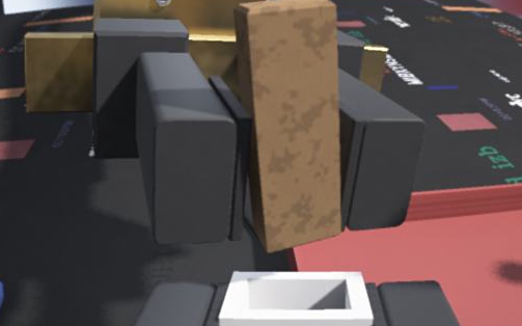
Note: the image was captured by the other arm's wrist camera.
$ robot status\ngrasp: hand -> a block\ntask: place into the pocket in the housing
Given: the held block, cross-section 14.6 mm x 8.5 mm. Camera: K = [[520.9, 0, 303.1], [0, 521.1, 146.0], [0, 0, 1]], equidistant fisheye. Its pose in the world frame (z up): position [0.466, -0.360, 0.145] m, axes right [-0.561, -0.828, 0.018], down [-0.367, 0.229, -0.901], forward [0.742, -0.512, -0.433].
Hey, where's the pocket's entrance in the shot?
[296, 293]
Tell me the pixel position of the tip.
[296, 235]
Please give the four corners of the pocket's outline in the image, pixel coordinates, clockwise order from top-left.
[247, 278], [346, 278], [352, 309], [240, 309]
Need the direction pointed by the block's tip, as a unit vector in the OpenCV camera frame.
[0.04, 0.92, 0.40]
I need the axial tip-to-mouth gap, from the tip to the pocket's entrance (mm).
10 mm
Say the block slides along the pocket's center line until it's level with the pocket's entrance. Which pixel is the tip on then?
[297, 283]
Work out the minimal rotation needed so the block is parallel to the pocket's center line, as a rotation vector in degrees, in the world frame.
[10, 10, -1]
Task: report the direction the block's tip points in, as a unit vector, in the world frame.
[-0.06, -0.03, -1.00]
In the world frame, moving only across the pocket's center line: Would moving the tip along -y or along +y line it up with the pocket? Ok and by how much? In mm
+y, 3 mm
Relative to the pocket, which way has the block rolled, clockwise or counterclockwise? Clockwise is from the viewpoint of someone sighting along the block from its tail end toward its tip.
counterclockwise
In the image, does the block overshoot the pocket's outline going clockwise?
No.
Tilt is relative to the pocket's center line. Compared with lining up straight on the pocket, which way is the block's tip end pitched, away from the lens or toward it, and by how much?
Away from the lens, 14°
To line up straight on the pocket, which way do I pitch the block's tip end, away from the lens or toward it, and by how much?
Toward the lens, 14°
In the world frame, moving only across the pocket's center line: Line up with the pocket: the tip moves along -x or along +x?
-x
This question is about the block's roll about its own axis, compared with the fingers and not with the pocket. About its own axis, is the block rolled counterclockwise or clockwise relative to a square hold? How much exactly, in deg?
counterclockwise, 1°
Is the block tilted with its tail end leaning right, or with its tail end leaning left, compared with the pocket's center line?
left
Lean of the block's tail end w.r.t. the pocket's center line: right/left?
left
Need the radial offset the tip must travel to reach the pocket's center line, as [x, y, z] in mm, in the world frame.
[-3.8, 2.6, 1.3]
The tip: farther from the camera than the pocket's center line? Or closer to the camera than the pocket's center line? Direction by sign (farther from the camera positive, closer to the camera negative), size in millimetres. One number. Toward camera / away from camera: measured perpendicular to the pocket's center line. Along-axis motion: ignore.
5
